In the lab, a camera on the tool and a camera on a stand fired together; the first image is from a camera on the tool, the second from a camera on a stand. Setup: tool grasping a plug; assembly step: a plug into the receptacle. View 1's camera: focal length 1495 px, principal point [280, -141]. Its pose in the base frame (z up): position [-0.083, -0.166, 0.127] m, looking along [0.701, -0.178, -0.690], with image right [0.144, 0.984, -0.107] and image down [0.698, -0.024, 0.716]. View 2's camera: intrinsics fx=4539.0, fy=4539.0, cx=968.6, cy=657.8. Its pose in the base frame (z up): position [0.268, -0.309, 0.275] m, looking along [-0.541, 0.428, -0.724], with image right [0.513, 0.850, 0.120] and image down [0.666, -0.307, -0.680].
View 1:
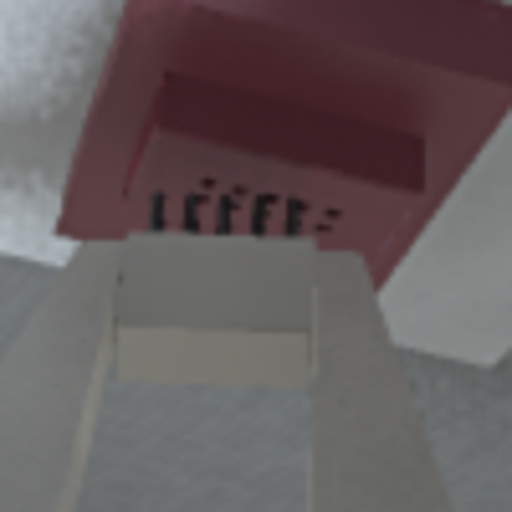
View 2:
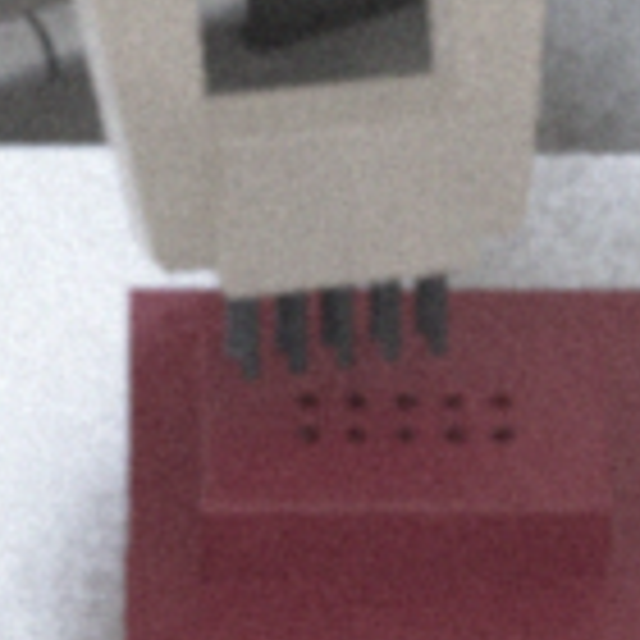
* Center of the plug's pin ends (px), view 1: [225, 211]
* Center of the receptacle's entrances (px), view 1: [266, 206]
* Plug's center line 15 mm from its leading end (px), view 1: [215, 321]
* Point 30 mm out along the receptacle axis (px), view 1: [230, 485]
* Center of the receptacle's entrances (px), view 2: [404, 415]
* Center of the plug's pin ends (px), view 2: [337, 353]
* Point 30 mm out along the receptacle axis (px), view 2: [417, 98]
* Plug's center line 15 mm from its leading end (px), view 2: [338, 164]
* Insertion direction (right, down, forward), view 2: [-0.12, 0.68, 0.72]
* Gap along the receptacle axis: 3.5 mm
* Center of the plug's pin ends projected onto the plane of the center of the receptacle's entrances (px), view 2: [336, 388]
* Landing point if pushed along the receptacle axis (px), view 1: [230, 182]

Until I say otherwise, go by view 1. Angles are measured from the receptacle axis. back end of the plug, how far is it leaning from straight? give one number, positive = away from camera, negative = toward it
-16°

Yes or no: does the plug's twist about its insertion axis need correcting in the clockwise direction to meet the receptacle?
Yes

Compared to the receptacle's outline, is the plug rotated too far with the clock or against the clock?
against

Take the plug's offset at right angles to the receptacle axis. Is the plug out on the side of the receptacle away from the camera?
No

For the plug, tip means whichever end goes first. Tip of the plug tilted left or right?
Left

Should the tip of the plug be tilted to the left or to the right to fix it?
The tip should be tilted to the right.
